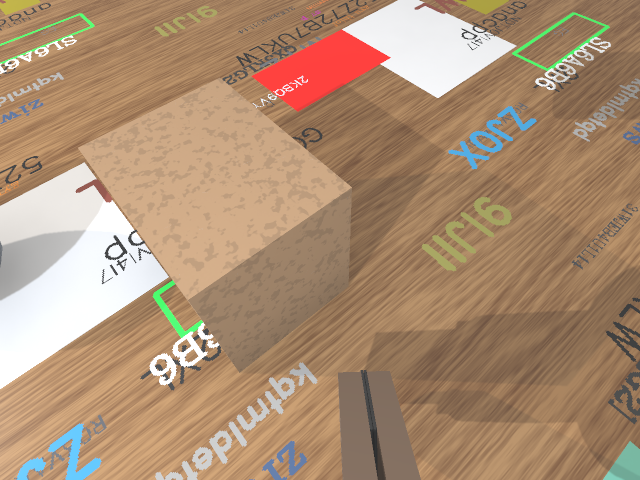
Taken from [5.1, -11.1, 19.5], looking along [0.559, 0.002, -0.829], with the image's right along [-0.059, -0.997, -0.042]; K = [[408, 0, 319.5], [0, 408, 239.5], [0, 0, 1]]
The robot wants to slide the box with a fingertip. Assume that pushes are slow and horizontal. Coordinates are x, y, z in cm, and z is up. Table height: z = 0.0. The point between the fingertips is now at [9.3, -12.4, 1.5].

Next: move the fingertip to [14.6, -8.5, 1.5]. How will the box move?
It slides along with almost no turn.

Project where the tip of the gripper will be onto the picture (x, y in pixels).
[271, 288]

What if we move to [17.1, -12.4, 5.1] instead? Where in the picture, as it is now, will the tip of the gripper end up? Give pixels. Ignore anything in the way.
[347, 197]

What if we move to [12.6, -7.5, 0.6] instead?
[253, 334]

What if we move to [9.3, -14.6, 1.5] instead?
[414, 390]

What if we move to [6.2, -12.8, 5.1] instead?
[393, 467]
